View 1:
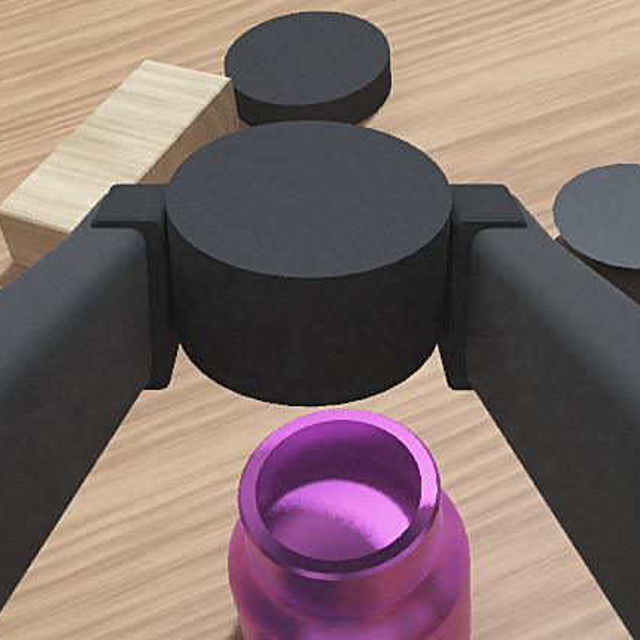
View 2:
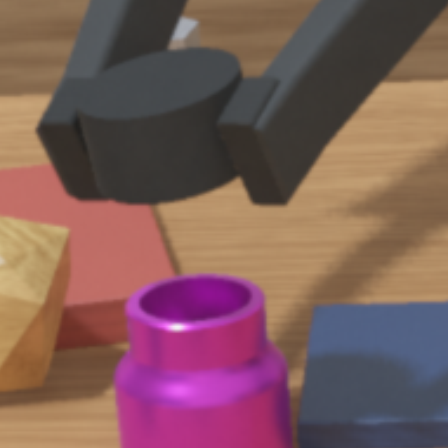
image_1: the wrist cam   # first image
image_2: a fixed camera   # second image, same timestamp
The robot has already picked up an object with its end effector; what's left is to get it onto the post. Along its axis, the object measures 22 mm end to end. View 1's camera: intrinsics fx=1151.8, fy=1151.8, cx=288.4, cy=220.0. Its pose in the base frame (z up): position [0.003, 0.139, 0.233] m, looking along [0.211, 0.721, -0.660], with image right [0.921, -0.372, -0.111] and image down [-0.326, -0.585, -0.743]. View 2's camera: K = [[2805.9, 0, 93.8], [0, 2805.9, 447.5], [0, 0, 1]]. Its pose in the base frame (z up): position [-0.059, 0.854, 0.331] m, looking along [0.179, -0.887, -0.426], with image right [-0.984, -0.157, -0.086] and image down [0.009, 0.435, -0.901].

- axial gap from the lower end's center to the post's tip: 0.035 m
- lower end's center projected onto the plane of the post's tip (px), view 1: [329, 461]
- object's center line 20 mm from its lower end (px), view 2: [159, 88]
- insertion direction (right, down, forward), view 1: [0.11, 0.74, 0.66]
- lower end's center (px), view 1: [308, 315]
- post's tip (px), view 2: [195, 299]
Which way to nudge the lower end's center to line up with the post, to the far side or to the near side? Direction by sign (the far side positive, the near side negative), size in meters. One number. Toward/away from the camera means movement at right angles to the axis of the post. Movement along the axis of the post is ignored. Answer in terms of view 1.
-0.005
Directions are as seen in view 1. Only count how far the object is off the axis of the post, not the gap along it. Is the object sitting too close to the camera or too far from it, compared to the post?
Too far
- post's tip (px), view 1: [338, 486]
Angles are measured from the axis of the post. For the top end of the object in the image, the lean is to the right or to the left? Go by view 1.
right
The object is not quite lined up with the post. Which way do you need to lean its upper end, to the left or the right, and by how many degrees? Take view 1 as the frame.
To the left, 6°
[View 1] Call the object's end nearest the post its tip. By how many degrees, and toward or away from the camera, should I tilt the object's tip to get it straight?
7 degrees, away from the camera.
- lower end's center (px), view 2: [178, 168]
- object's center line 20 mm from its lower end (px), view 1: [308, 201]
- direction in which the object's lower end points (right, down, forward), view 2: [0.24, 0.85, 0.46]
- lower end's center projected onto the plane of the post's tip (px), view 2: [189, 307]
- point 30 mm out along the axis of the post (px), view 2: [186, 180]
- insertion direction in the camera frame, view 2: [0.09, 0.90, 0.43]
